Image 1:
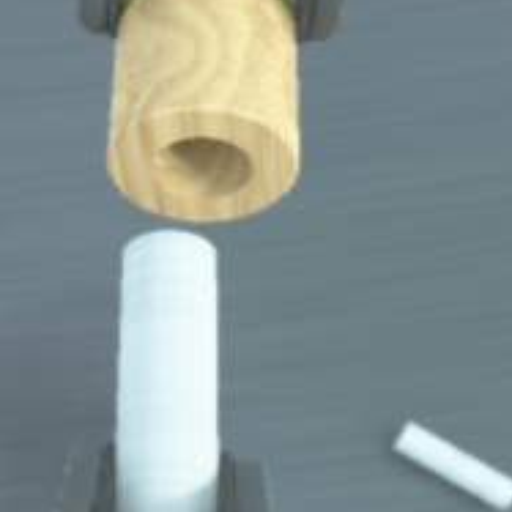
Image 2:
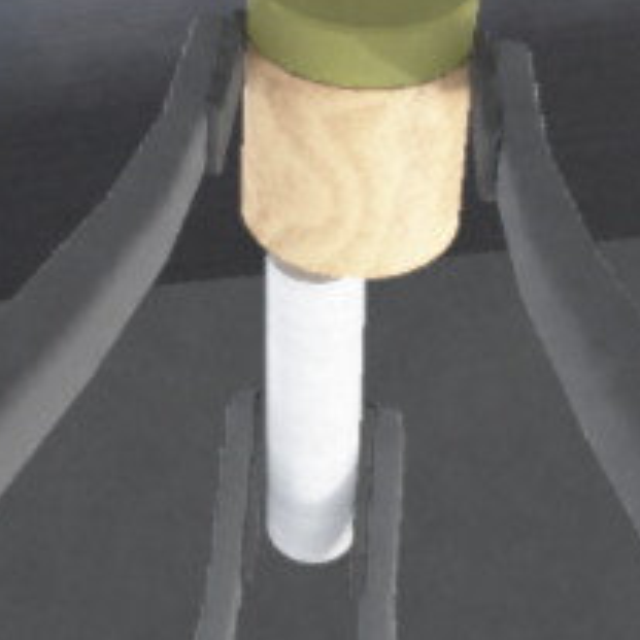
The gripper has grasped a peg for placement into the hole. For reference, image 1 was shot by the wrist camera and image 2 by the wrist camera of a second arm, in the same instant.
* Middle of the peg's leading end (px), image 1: (169, 255)
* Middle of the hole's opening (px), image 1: (202, 169)
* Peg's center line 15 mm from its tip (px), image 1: (167, 389)
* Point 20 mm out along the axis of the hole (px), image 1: (197, 338)
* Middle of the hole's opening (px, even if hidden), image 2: (348, 209)
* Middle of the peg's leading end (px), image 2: (315, 249)
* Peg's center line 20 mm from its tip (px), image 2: (313, 407)
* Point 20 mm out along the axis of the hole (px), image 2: (338, 383)
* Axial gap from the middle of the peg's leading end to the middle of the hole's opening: 8.1 mm
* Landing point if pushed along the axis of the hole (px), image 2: (319, 179)
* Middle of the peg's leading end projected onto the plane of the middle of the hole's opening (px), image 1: (172, 192)
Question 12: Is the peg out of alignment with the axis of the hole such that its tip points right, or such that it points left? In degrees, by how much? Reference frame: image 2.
1 degree left
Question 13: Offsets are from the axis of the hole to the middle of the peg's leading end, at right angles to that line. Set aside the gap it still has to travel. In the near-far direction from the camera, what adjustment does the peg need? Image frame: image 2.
Move it nearer the camera.
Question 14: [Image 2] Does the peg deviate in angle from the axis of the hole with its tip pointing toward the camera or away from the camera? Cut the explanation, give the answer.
Toward
